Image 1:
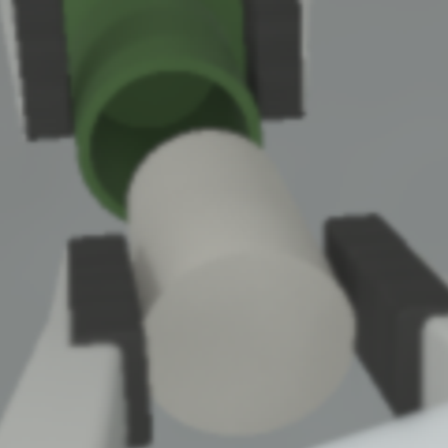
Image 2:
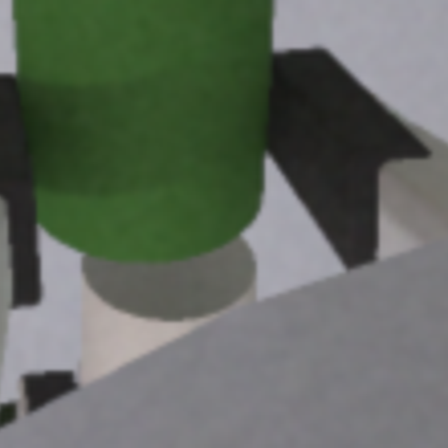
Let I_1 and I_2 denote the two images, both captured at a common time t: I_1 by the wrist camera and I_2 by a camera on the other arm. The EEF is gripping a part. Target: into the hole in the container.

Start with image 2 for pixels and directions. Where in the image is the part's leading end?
x=168, y=262
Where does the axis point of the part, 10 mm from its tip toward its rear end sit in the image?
x=167, y=314
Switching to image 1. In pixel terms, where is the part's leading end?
x=205, y=203
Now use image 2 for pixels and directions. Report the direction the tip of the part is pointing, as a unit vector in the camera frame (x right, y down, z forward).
[-0.05, -0.84, -0.54]
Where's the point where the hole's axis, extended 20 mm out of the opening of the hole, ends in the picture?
x=144, y=299
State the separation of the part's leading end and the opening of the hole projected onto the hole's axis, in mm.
16
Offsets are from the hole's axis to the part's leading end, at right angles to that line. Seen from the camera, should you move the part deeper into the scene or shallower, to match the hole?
Shallower
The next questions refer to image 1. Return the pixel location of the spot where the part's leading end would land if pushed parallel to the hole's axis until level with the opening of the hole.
x=194, y=162
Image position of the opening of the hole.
x=170, y=147
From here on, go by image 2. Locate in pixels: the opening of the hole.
x=143, y=188
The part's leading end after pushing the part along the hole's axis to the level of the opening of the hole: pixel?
x=168, y=172
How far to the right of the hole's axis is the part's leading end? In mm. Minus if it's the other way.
+4
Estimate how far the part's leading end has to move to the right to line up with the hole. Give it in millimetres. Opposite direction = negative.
-4
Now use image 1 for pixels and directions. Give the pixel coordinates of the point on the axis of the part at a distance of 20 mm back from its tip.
x=223, y=263
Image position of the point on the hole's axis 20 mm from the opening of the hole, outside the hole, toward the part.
x=182, y=197
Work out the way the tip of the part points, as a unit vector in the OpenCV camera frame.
[-0.09, -0.49, 0.87]
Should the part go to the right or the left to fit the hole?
It should go to the left.
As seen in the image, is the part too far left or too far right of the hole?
Too far right
